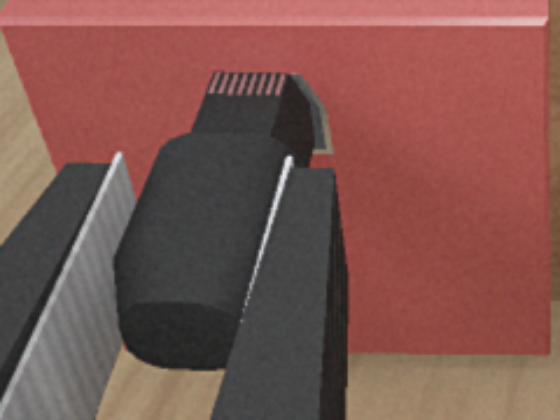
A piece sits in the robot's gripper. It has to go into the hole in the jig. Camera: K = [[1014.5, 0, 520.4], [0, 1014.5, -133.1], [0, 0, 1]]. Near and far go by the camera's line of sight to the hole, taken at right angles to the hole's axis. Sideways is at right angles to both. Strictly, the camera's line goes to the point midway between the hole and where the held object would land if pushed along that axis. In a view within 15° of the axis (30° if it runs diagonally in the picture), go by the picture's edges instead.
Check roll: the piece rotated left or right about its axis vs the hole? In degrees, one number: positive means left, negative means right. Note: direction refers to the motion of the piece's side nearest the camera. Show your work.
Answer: Across its tip, its midline runs from (206, 105) to (311, 107)
Matched to the hole, that would run from (206, 106) to (310, 106)
So it's rolled about 2° right
Answer: -2
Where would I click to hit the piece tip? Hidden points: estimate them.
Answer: (258, 106)
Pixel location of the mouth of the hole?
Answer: (267, 114)
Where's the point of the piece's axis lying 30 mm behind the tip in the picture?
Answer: (186, 325)
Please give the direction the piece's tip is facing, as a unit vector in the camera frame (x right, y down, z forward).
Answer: [0.02, -0.53, 0.85]
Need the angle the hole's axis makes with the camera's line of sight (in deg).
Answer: 48°
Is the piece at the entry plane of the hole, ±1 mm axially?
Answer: yes
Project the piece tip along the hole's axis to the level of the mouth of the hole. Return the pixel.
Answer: (258, 105)
